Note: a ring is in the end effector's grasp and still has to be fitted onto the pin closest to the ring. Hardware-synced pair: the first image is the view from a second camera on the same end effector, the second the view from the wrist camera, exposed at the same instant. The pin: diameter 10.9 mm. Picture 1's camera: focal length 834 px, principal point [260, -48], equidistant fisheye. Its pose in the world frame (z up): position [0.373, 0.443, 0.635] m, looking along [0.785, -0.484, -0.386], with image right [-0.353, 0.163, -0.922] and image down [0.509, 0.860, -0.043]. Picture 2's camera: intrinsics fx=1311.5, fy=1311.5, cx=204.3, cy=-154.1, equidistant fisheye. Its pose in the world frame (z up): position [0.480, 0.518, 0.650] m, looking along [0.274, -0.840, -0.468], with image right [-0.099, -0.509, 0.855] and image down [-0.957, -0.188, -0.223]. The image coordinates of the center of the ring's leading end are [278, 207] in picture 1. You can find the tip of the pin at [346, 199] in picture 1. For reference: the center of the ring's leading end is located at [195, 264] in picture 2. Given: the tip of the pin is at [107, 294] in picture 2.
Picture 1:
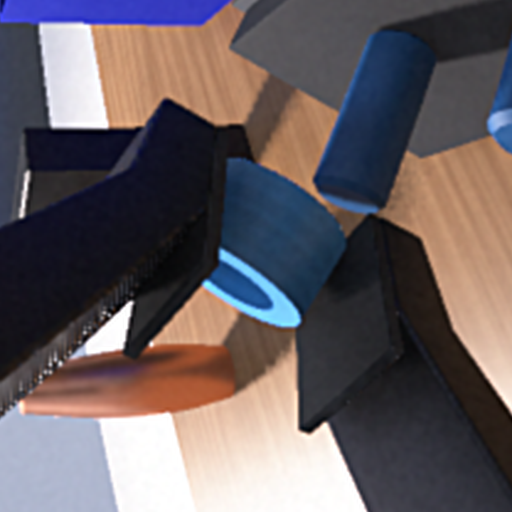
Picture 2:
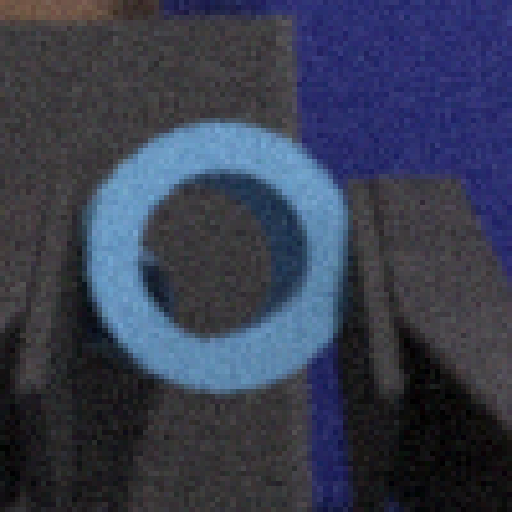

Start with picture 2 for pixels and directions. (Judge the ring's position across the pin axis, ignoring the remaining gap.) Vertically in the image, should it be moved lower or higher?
Lower
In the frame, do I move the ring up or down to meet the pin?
down
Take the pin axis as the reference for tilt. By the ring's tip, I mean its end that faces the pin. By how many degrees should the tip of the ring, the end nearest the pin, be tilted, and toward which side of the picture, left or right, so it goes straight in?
11° to the right
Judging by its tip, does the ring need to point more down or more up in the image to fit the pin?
down
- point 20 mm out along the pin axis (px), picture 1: [292, 333]
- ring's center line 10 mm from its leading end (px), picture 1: [238, 266]
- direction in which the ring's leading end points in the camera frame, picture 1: [0.52, -0.64, 0.56]
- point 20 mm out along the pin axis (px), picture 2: [87, 276]
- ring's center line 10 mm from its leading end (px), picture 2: [219, 257]
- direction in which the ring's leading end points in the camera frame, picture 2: [-0.19, 0.35, 0.92]
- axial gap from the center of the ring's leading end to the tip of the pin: 4.8 mm
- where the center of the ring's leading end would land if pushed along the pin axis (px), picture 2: [195, 268]
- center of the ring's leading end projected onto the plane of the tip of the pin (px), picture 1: [291, 176]
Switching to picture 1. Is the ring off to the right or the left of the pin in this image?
The left
